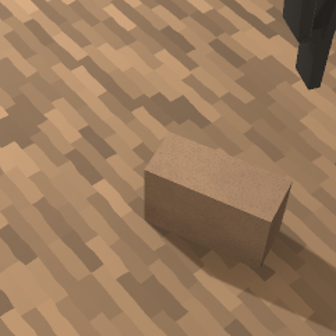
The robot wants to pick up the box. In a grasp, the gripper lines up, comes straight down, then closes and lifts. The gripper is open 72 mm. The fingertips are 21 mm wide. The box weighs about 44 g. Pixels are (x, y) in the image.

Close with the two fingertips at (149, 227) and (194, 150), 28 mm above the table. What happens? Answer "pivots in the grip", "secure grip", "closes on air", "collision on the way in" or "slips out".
secure grip
